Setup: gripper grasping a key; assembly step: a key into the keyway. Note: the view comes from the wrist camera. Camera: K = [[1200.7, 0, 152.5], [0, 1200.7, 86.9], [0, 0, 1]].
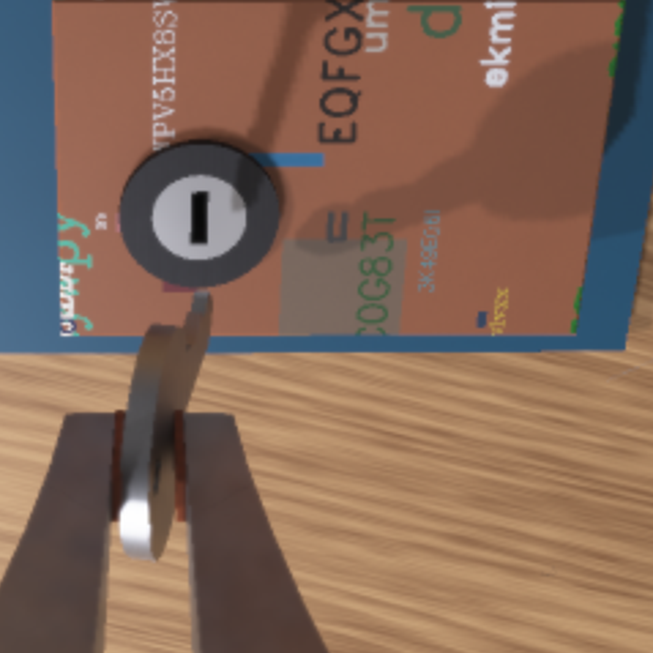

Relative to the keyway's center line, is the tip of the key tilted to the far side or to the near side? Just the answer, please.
Far side
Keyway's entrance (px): (199, 218)

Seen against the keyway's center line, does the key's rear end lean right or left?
Left
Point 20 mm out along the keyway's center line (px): (206, 285)

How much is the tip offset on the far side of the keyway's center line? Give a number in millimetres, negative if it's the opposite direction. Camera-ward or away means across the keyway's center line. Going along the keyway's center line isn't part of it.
9.1

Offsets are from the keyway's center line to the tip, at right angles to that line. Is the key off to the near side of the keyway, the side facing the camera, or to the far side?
far
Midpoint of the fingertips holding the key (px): (149, 428)
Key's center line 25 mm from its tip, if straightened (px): (215, 412)
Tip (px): (205, 307)
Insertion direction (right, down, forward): [-0.01, -0.36, 0.93]
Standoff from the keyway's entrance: 10.8 mm
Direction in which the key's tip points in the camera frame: [0.19, -0.23, 0.95]
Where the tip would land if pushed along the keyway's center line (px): (201, 270)
